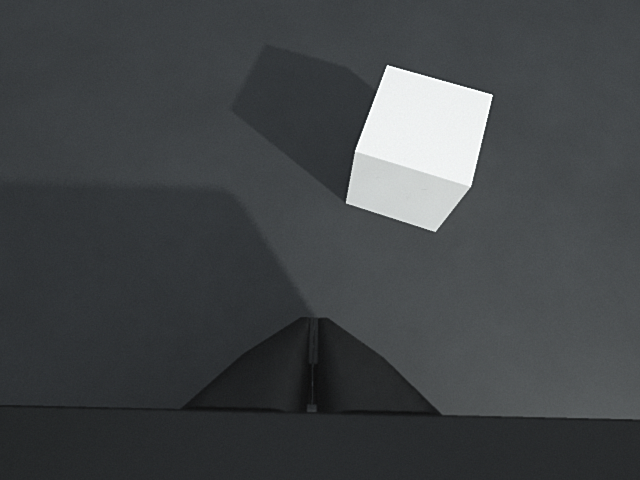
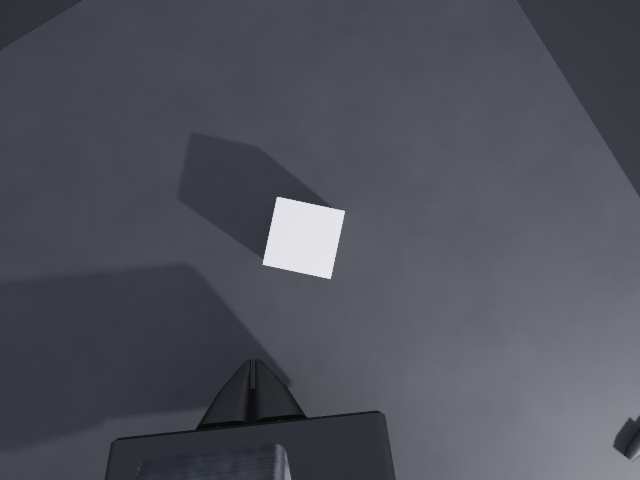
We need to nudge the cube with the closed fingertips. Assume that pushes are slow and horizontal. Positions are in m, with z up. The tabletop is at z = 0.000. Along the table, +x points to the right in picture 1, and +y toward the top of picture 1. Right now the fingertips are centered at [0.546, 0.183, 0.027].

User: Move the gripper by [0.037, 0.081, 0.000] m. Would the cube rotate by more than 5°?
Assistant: Yes.

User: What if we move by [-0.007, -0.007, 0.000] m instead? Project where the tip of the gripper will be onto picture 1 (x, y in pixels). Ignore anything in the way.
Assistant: [292, 357]
